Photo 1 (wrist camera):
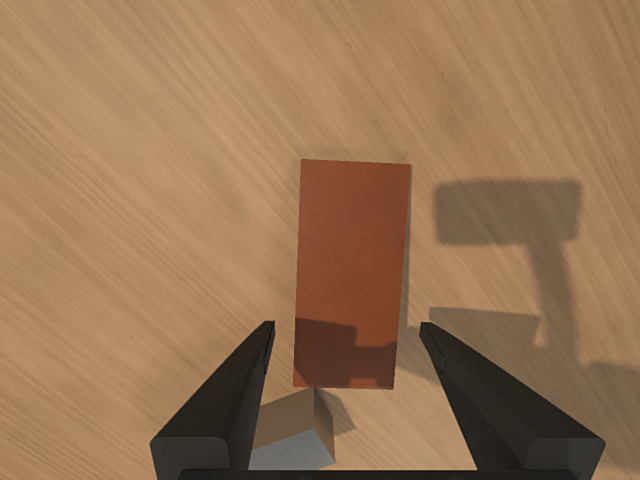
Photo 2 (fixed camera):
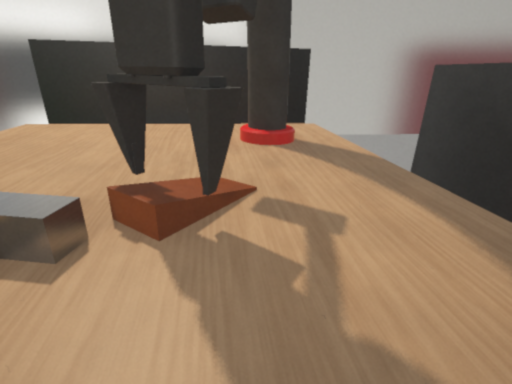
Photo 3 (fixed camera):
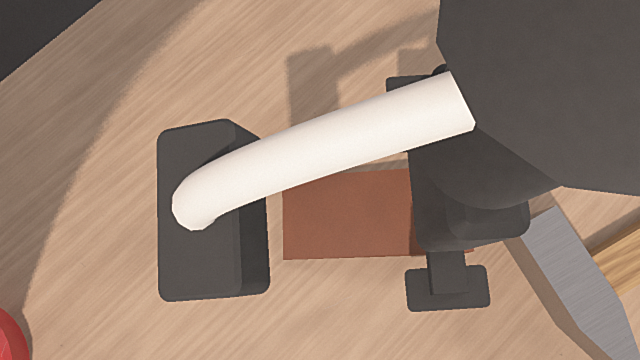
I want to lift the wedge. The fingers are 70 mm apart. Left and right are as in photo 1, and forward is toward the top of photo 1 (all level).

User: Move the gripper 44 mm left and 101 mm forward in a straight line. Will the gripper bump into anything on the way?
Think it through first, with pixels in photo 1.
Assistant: Path of the gripper's tip: [347, 328] to [239, 96]
Height above the table: 24 mm to 24 mm
Nothing is in the way.
Answer: No
